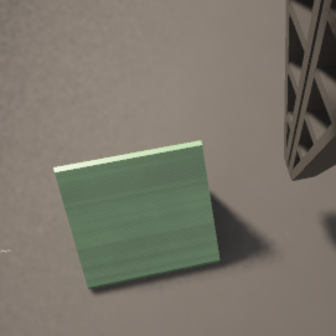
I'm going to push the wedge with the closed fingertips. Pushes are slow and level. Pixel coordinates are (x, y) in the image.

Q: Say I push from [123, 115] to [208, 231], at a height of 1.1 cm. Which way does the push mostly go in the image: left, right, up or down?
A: down

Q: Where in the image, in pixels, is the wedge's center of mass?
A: [142, 211]

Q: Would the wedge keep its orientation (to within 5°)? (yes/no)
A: no
